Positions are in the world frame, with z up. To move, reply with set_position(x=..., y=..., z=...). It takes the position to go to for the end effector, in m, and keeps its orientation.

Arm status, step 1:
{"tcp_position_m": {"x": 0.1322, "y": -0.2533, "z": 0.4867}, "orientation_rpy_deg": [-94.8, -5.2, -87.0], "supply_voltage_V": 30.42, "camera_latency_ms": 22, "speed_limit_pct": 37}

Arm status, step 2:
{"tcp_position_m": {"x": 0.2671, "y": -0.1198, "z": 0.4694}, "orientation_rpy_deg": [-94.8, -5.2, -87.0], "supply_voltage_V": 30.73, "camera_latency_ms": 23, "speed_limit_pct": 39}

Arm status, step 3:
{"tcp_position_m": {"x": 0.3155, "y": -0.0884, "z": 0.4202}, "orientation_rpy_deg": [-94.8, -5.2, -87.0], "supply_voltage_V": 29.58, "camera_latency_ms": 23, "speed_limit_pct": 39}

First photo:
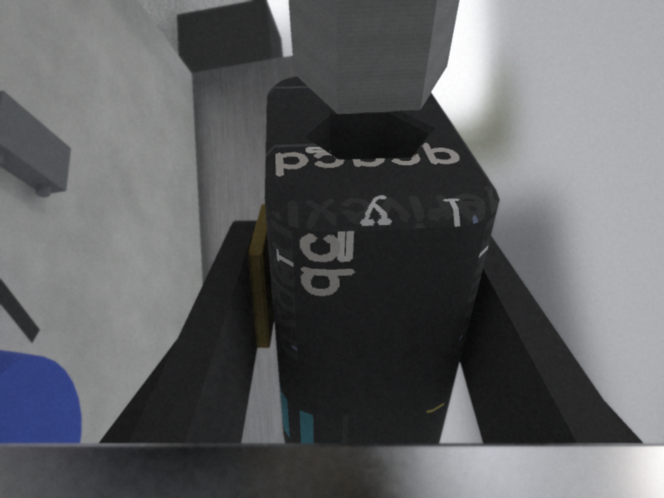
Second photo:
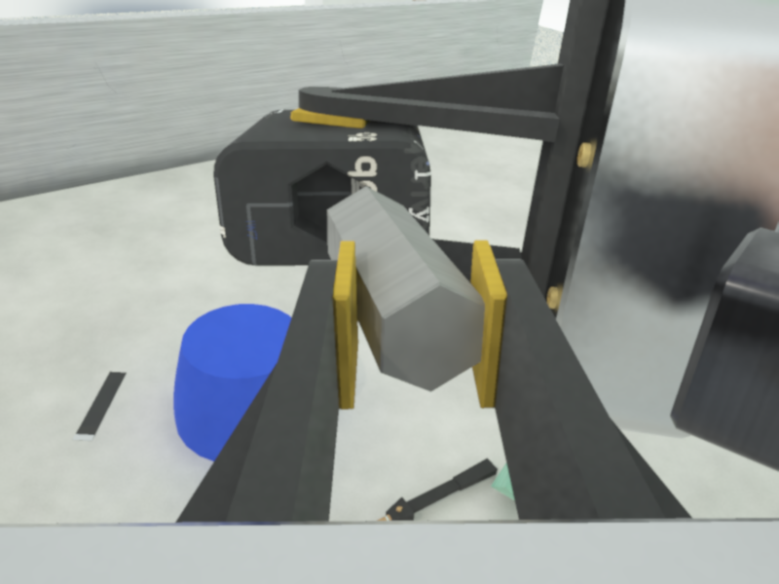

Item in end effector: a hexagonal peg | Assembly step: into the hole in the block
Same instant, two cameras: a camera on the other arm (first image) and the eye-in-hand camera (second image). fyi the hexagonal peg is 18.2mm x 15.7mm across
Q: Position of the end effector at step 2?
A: {"x": 0.2671, "y": -0.1198, "z": 0.4694}

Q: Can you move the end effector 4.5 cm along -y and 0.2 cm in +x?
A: set_position(x=0.3175, y=-0.1334, z=0.4202)
